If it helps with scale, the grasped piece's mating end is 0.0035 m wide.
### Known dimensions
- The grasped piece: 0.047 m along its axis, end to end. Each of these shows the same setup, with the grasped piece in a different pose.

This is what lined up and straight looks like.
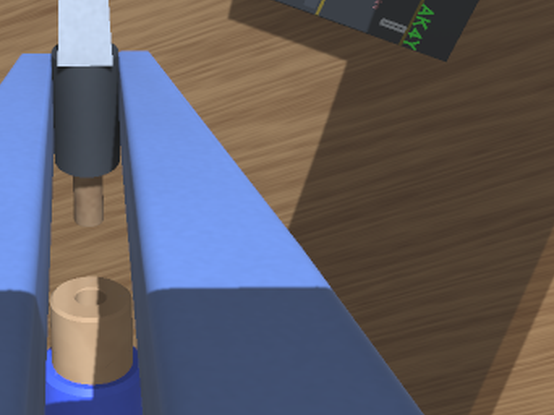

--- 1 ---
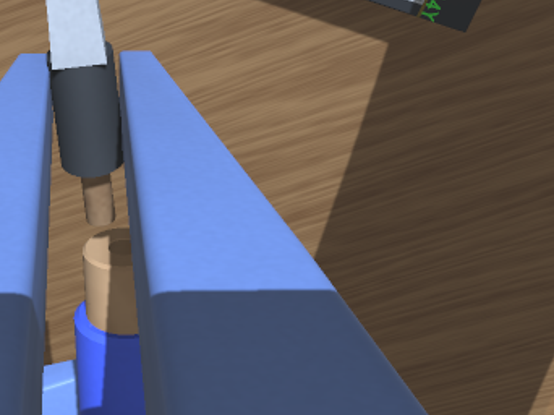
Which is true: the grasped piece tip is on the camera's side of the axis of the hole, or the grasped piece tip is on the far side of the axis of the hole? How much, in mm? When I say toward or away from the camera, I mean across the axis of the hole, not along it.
0.6 mm to the camera's side
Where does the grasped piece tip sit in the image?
(101, 219)
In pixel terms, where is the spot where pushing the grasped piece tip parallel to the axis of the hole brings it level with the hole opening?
(102, 249)
